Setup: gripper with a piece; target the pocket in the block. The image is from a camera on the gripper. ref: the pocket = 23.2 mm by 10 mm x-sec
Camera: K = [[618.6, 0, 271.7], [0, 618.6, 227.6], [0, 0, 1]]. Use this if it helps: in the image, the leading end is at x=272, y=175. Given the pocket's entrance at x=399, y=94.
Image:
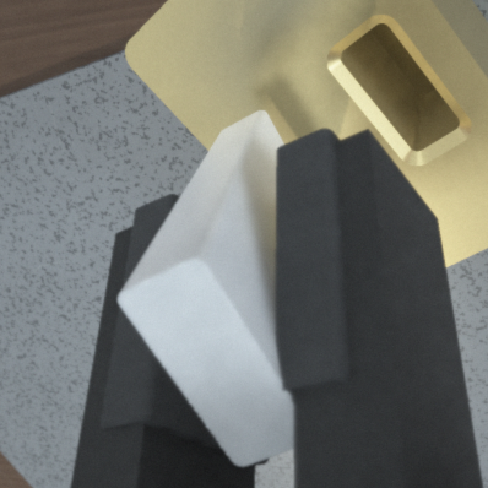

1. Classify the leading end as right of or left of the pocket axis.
left
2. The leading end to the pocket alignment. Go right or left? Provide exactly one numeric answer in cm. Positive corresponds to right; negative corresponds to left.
1.61
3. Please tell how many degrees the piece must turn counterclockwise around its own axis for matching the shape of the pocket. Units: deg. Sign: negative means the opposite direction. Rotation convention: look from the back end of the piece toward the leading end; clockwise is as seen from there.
12
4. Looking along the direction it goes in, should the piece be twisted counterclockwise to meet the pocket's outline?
Yes.
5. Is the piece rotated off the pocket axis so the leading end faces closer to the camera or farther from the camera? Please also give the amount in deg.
farther, 13°
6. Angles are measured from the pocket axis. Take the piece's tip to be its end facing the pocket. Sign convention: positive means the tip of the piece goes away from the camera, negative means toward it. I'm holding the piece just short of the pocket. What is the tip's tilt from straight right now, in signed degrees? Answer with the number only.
13
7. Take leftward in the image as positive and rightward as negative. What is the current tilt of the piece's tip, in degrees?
5°
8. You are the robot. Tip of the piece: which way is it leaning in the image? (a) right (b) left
b
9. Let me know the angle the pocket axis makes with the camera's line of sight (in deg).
23°
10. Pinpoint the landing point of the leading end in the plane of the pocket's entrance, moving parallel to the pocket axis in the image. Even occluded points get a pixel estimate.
x=284, y=149
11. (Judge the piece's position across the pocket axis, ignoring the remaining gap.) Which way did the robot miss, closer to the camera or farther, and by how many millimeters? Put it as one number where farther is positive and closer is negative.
+17.8 mm
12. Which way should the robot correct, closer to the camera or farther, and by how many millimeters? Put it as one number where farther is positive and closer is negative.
-17.8 mm
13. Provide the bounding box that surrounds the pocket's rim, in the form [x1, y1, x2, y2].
[334, 22, 463, 159]
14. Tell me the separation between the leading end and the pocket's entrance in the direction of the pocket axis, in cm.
0.98 cm
